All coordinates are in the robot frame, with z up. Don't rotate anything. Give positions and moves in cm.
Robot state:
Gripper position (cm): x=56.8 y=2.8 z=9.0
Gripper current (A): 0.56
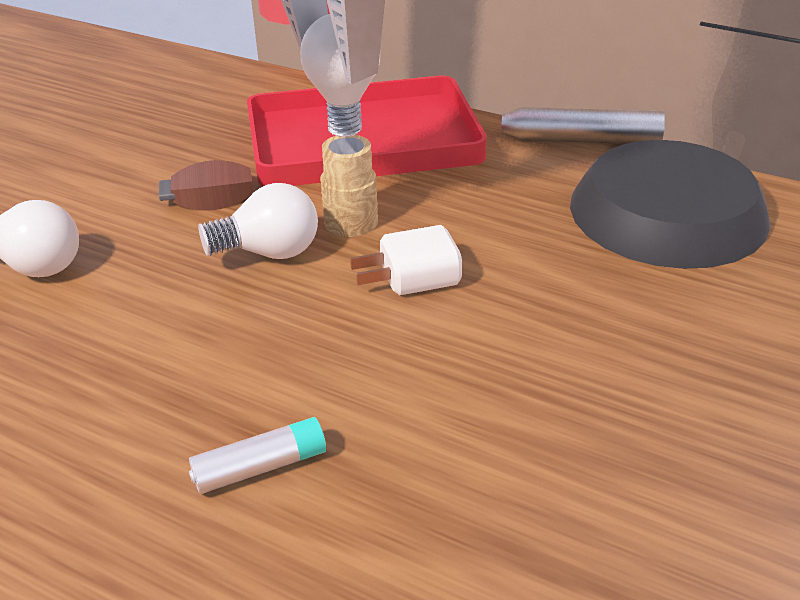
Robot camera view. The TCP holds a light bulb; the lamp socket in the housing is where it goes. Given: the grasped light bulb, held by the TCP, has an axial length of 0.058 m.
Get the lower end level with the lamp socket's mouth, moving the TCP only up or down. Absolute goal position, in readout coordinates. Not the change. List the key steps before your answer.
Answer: Now at x=56.8 y=2.8 z=9.0
Move by x=0.0 y=0.0 z=-0.9
x: 56.8 + 0.0 = 56.8
y: 2.8 + 0.0 = 2.8
z: 9.0 - 0.9 = 8.1
So: x=56.8 y=2.8 z=8.1
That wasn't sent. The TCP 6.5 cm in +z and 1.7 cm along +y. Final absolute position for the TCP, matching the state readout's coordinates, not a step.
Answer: x=56.8 y=4.5 z=15.5
